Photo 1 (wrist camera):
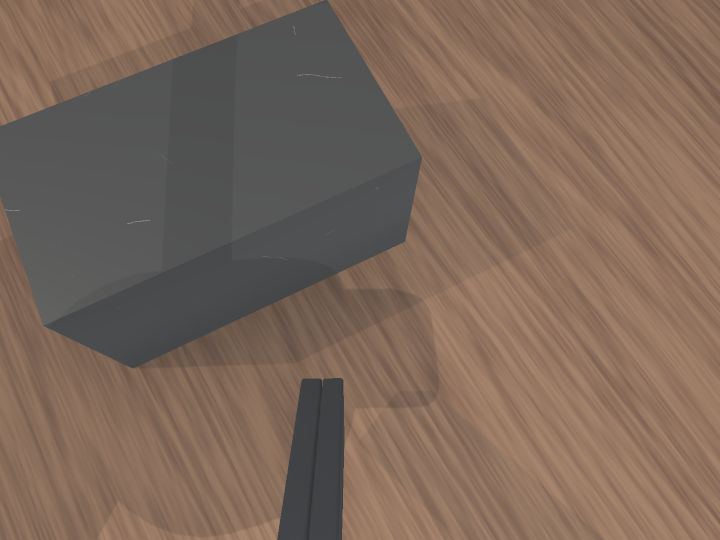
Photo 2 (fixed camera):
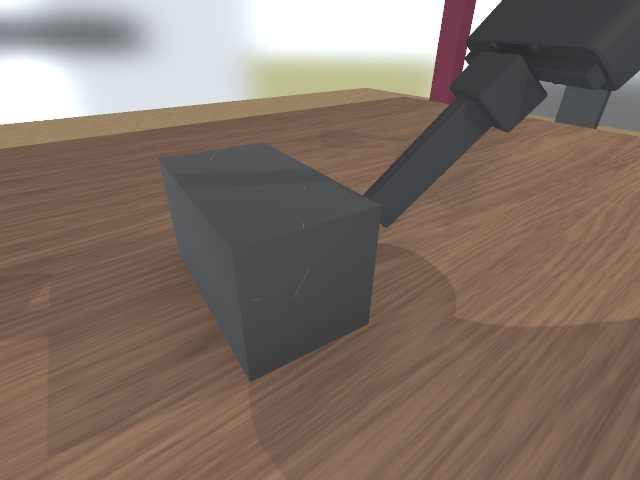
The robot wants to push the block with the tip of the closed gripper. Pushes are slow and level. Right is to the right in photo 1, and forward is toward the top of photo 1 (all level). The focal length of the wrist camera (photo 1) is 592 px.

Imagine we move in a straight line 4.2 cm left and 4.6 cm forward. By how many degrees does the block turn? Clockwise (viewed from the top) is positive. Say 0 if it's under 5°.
20

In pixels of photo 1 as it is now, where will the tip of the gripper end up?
(197, 265)

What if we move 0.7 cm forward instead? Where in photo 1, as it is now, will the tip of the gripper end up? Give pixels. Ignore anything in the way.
(325, 384)

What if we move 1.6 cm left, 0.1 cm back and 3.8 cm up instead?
(248, 398)
